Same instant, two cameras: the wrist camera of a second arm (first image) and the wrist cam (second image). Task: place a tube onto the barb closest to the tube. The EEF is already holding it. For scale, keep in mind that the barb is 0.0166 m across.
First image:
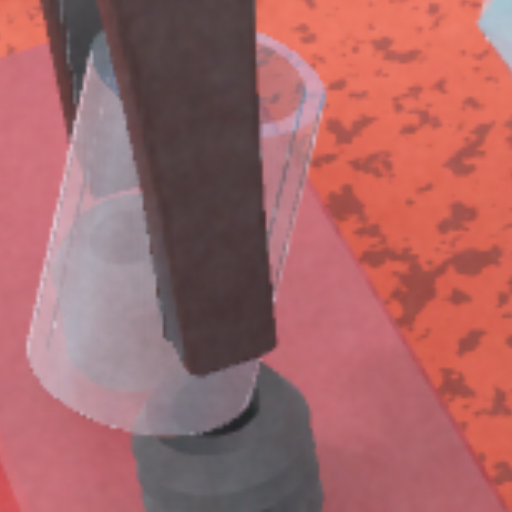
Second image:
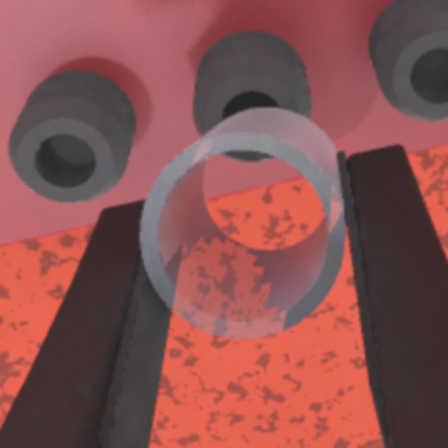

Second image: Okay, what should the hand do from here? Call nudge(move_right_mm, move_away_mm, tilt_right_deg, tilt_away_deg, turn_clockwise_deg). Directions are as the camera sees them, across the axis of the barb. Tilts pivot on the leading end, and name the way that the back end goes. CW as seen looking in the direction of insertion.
nudge(-1.7, -6.1, 5, 21, 0)

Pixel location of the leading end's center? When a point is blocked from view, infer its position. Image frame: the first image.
(139, 367)

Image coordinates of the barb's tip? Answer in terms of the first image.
(216, 404)

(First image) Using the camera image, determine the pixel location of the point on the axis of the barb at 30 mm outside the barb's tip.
(168, 141)

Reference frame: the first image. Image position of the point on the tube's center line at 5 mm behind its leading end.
(151, 319)

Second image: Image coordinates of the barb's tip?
(252, 118)

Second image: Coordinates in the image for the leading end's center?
(267, 185)

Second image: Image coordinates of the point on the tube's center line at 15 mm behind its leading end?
(256, 206)

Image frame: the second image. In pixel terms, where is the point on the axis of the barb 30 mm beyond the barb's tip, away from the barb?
(254, 242)

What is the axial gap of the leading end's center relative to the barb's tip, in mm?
7.5

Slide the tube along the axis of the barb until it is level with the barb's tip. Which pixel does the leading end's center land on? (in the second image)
(266, 157)

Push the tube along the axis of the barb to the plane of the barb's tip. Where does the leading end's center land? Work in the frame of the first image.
(152, 430)

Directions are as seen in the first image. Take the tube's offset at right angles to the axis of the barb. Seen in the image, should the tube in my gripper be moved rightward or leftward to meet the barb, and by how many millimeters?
Rightward, 6.1 mm

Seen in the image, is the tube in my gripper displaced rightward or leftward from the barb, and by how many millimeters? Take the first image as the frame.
Leftward, 6.1 mm
